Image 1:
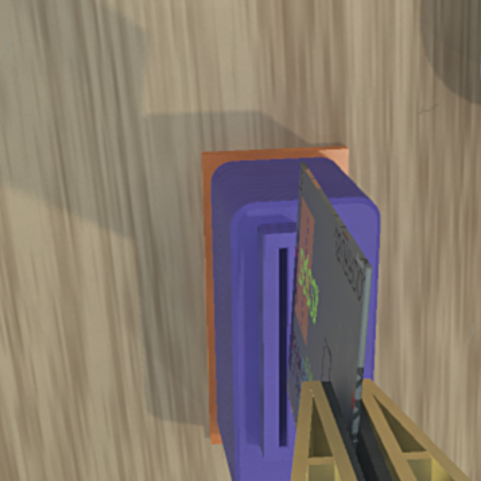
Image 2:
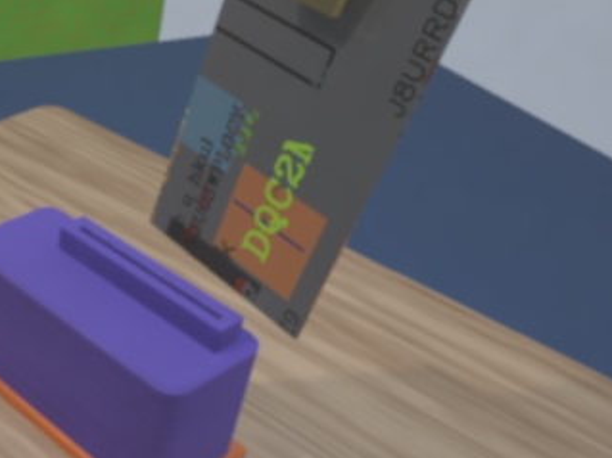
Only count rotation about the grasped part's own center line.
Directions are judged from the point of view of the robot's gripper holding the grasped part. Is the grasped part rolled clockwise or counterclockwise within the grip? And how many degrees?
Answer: Clockwise, 4 degrees

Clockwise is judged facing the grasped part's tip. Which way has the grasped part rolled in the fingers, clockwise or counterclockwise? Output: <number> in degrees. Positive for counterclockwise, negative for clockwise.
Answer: 4

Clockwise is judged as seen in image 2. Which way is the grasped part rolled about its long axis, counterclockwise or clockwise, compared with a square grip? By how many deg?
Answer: Clockwise, 4 degrees

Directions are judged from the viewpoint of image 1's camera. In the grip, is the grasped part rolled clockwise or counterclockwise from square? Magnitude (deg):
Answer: Clockwise, 4 degrees
